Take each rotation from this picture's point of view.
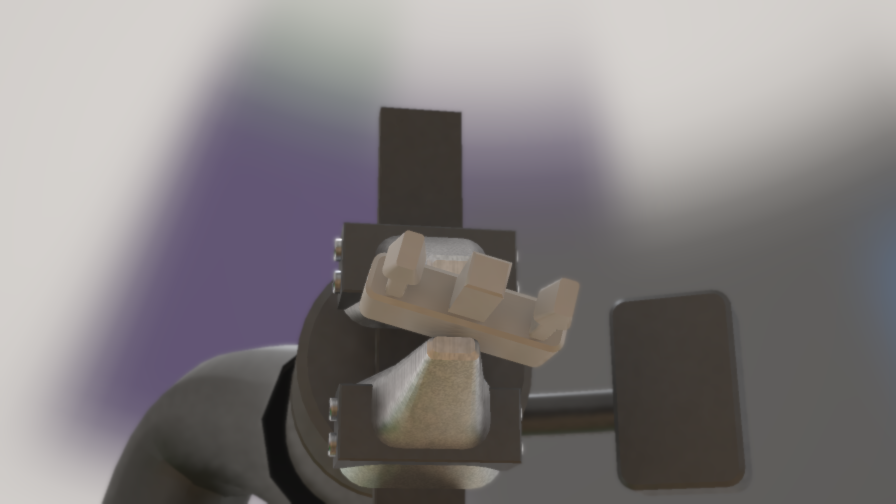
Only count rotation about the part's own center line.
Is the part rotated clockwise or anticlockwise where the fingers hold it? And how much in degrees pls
Clockwise, 15 degrees
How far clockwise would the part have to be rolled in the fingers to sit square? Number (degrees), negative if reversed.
-15
